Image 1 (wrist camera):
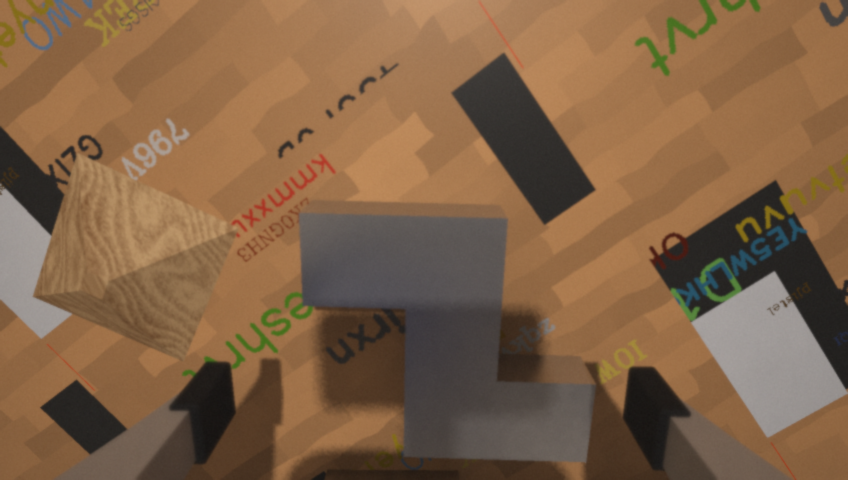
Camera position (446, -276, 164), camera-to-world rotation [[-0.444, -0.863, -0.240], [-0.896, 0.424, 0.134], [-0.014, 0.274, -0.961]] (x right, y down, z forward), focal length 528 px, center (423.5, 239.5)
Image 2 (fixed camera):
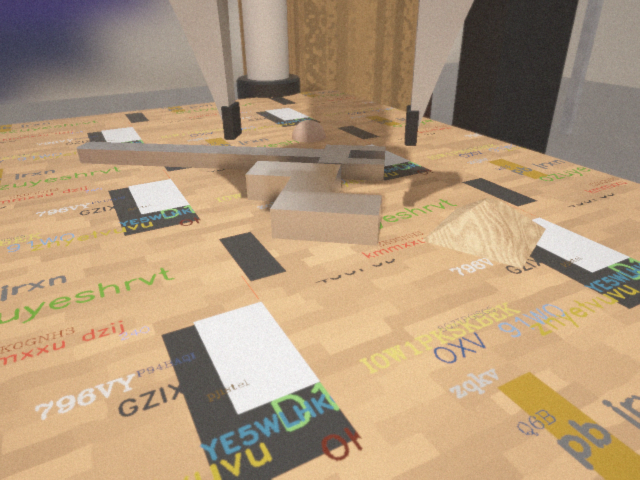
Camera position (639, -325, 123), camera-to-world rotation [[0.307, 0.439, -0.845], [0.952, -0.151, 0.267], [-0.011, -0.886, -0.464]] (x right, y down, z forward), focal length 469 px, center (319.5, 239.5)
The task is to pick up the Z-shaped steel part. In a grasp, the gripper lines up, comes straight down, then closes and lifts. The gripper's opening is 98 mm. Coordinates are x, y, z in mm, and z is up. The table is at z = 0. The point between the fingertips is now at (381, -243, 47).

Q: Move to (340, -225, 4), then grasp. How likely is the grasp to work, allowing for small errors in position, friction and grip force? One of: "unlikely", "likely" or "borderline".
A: unlikely

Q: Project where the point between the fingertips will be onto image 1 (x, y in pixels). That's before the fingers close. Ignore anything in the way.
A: (435, 434)

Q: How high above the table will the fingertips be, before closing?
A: 4 mm

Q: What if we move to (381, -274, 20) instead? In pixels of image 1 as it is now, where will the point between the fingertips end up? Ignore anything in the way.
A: (525, 298)

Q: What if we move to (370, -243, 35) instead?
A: (446, 398)

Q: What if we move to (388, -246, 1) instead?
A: (428, 294)

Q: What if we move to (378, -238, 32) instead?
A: (417, 376)

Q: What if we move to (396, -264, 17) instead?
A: (471, 263)

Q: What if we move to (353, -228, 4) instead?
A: (426, 402)

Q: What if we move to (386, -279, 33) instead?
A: (543, 292)

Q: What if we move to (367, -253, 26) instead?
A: (480, 375)
